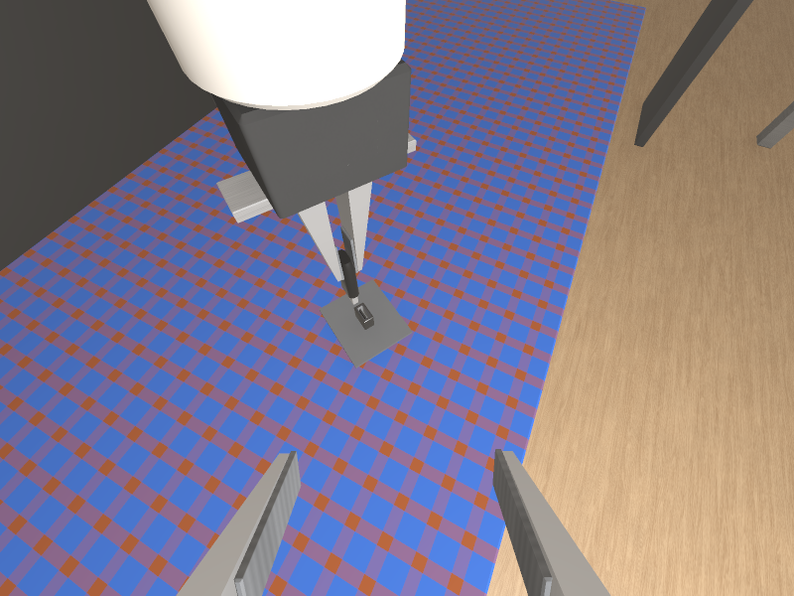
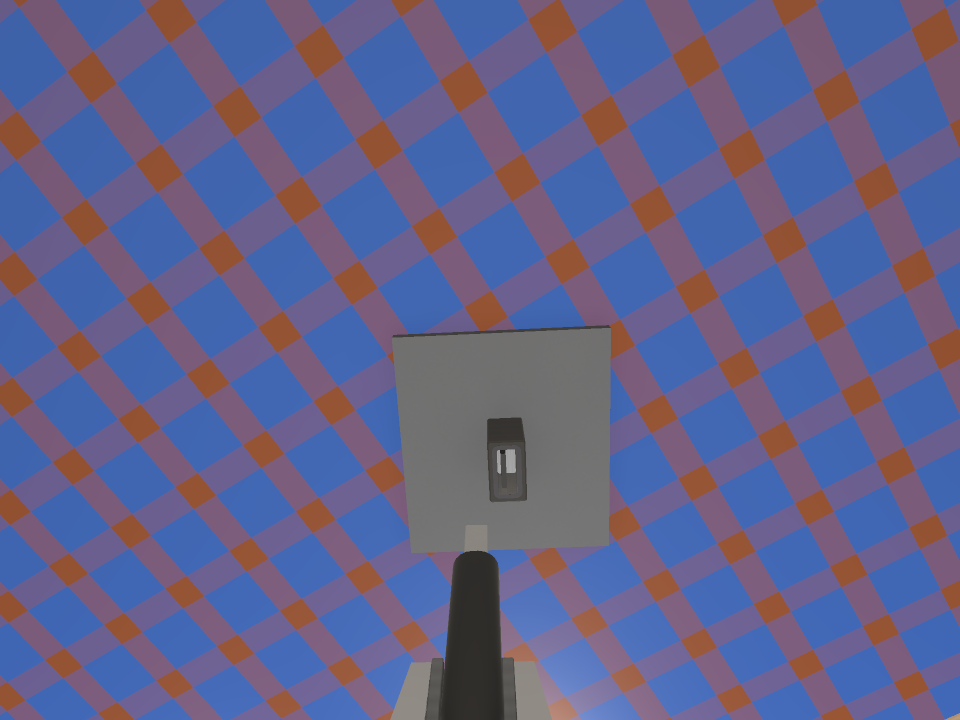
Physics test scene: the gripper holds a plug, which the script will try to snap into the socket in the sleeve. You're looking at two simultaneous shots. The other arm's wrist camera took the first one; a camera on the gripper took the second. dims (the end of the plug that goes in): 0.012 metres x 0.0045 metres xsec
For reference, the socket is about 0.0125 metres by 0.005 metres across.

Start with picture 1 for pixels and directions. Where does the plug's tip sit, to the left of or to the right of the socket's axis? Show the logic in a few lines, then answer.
Tip at (352, 297), socket at (363, 312)
Gap along the axis ≈ 33.7 mm
Pushed straight in, it lands at (356, 317)
Its miss has a component of 7.8 px to the left
Scale that way ≈ 1.18 px/mm
Offset = 7.8 / 1.18 = 6.6 mm
=> left
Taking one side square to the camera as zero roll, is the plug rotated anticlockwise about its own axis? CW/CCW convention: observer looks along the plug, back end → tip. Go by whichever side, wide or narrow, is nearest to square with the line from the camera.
yes
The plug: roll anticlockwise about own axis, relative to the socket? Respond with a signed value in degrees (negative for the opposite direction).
-2
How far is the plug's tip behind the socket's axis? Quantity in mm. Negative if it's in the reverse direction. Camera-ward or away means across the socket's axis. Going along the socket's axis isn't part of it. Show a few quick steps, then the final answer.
Picture 1: tip at (352, 297), socket at (363, 312)
Picture 2: tip at (477, 550), socket at (507, 472)
Let g be the gap along the axis, d the offset away from picture 1's camera, and s the offset to the right in picture 1
s ≈ -6.6 mm
In picture 1 it looks 12.4 mm out along the axis: 0.45 g + 0.89 d + 0.02 s = 12.4
In picture 2 it looks 15.3 mm out along the axis: 0.45 g - 0.83 d + 0.34 s = 15.3
Solving: g = 33.6 mm, d = -2.9 mm
=> -2.9
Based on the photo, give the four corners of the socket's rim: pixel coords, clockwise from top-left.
(357, 308), (362, 305), (369, 316), (364, 319)
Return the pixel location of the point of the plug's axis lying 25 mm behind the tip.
(348, 280)
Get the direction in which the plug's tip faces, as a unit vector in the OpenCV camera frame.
[-0.02, 0.49, 0.87]
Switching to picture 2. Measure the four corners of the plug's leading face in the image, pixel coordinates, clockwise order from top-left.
(465, 524), (487, 524), (488, 575), (466, 575)
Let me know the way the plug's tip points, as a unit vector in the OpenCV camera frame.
[0.01, -0.28, 0.96]
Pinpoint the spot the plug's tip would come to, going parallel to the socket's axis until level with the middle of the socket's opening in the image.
(478, 475)
